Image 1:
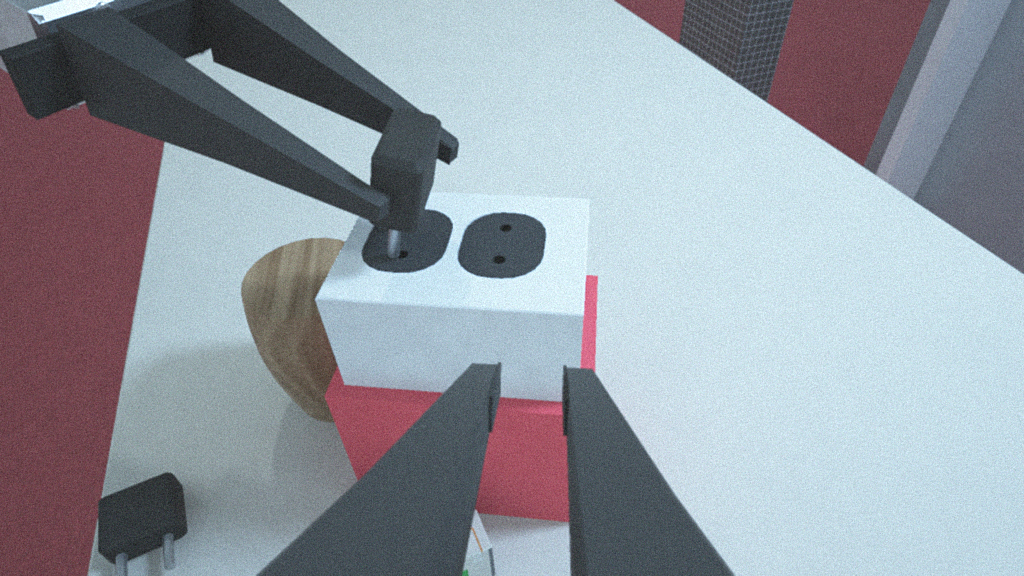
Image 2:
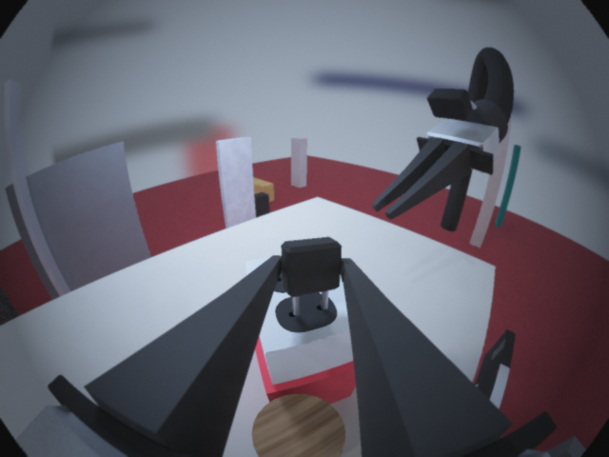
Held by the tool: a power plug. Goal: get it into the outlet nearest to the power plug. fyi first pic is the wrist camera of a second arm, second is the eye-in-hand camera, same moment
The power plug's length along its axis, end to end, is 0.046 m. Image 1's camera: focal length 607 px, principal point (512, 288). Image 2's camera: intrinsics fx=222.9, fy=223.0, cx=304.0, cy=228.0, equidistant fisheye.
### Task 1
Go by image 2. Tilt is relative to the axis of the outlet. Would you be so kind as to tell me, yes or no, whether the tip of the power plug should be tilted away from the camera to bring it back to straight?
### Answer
Yes
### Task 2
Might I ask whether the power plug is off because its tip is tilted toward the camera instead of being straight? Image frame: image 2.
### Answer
Yes
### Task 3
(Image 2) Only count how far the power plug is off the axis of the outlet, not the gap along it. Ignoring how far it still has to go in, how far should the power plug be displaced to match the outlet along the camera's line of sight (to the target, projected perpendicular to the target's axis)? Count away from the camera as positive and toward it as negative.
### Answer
+1.6 mm
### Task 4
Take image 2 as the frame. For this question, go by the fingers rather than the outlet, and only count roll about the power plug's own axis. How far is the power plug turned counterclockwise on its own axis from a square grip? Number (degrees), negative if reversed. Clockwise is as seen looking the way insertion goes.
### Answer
23.5
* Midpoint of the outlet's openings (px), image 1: (408, 238)
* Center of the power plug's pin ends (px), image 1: (399, 237)
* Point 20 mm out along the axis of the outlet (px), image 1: (399, 194)
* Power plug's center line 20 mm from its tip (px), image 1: (403, 196)
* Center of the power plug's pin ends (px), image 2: (310, 311)
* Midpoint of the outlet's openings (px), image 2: (306, 311)
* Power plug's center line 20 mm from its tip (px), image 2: (311, 283)
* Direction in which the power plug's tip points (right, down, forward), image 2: [0.00, 0.97, 0.23]
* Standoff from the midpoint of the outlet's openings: 2.0 mm
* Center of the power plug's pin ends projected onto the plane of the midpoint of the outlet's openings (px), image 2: (310, 313)
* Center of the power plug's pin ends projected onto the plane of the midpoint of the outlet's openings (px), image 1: (400, 241)
